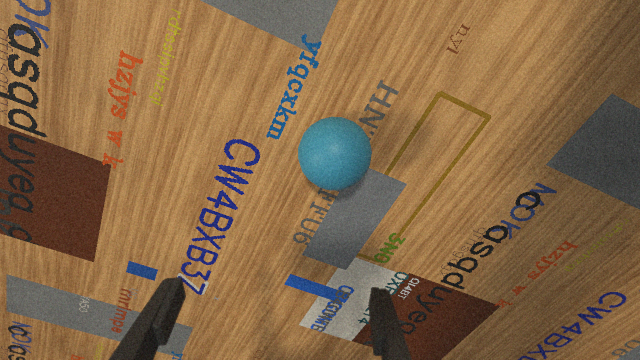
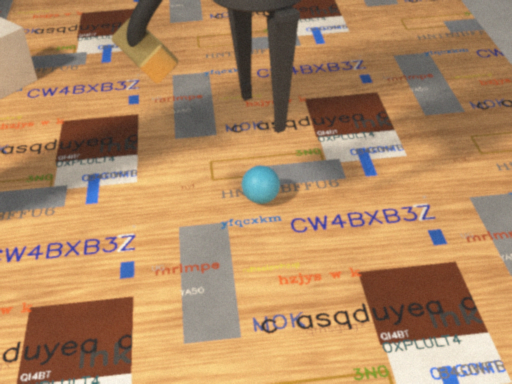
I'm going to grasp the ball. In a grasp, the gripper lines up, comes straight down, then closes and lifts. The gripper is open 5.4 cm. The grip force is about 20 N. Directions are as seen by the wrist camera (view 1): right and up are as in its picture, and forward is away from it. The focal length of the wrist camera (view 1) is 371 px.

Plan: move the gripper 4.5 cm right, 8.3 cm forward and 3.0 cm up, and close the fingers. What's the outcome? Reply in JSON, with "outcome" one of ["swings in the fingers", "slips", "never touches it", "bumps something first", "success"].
{"outcome": "bumps something first"}
